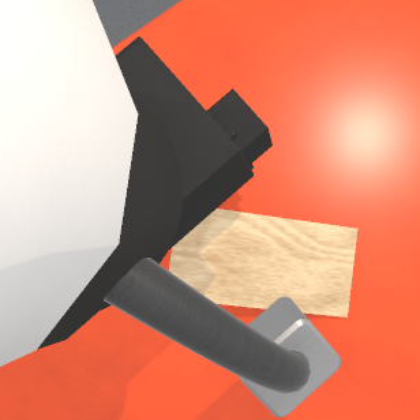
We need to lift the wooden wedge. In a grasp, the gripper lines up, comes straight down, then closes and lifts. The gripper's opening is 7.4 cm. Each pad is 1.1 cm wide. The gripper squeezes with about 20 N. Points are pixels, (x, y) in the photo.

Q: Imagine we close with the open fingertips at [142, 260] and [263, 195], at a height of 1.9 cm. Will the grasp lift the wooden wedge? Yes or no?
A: No
